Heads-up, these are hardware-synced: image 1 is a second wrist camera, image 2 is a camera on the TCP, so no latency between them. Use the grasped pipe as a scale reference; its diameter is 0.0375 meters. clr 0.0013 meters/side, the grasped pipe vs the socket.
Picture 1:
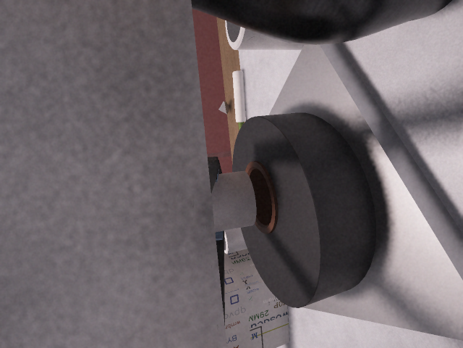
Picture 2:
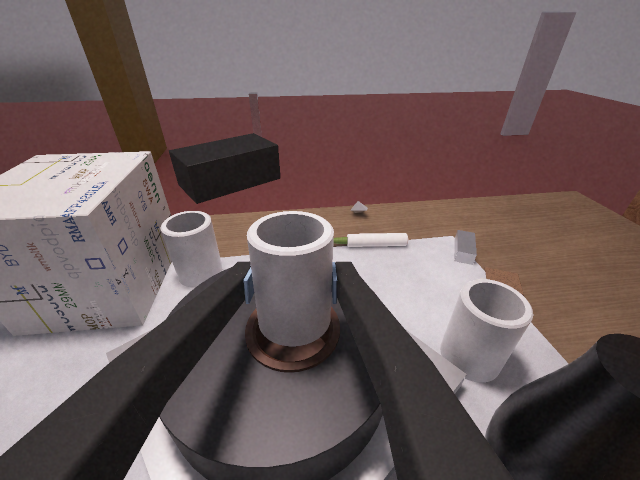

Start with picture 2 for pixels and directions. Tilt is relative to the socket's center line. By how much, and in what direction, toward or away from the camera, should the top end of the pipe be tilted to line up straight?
3.9° toward the camera

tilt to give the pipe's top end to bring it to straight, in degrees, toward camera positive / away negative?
+3.9°

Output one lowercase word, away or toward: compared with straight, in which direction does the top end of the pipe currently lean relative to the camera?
away

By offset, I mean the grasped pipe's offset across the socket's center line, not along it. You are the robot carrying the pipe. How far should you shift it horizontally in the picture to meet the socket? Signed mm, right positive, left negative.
-1 mm

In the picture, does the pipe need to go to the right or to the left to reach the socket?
It needs to go to the left.
